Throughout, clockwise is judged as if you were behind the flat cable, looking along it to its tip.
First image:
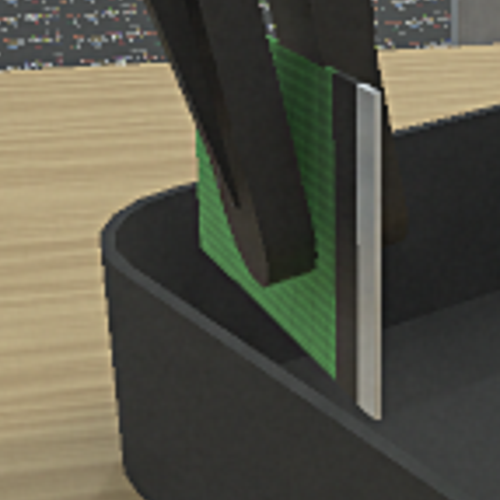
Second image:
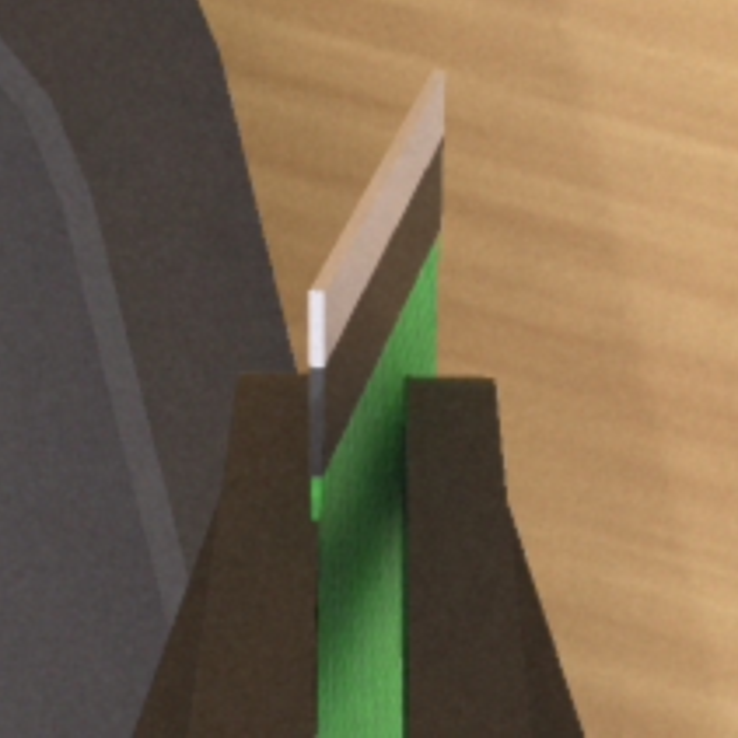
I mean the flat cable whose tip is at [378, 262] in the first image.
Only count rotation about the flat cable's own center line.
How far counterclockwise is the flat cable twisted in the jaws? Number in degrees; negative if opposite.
13
